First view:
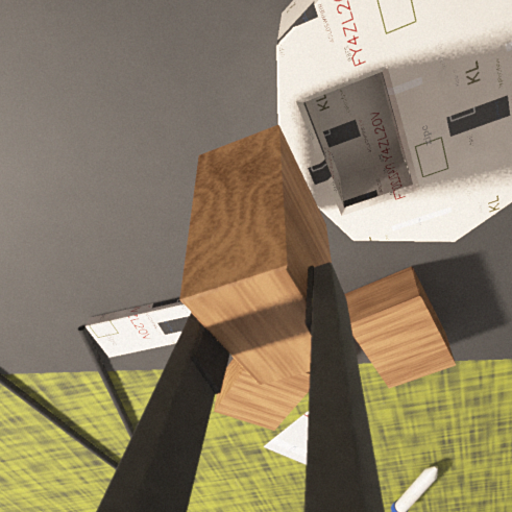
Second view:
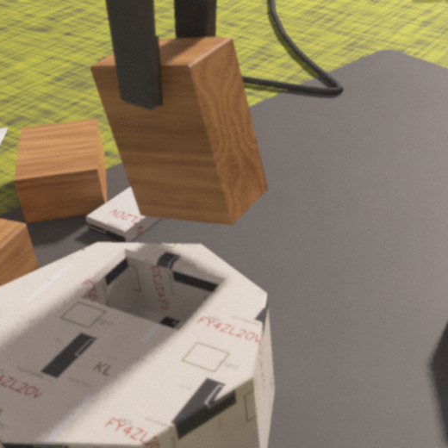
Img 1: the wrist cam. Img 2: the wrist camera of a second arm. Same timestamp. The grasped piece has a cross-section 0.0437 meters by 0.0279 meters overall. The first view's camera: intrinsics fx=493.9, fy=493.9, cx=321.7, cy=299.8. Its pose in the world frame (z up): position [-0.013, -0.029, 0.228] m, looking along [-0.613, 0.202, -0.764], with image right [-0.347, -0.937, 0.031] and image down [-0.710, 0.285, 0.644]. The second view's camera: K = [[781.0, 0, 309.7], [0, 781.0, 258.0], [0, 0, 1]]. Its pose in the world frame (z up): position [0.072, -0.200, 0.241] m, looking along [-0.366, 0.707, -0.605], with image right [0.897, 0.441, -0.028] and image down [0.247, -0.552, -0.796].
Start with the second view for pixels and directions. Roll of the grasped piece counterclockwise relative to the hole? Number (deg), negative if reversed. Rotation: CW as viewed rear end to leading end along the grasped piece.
0
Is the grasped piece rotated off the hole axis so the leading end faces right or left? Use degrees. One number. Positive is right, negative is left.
7
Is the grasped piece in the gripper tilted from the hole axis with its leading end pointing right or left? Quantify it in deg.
7° right
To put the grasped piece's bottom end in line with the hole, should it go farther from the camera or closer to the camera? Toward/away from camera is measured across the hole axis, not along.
closer
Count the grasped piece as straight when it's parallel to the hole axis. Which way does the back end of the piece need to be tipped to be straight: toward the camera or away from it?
The back end needs to be tipped toward the camera.
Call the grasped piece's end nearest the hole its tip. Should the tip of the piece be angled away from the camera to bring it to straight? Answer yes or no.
yes
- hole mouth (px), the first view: [361, 148]
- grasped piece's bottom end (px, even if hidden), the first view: [267, 191]
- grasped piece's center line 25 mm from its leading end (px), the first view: [268, 240]
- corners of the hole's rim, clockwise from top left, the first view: [303, 104], [383, 73], [414, 186], [344, 210]
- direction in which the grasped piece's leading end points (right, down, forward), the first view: [-0.09, -0.76, 0.65]
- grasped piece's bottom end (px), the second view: [204, 203]
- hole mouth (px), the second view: [149, 286]
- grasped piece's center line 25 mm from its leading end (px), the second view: [188, 146]
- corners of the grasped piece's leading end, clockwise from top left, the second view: [143, 216], [180, 183], [266, 190], [232, 225]
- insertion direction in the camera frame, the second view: [0.03, 0.80, 0.60]
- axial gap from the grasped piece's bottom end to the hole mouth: 18.6 mm
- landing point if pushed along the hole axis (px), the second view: [209, 241]
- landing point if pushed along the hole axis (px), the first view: [270, 167]
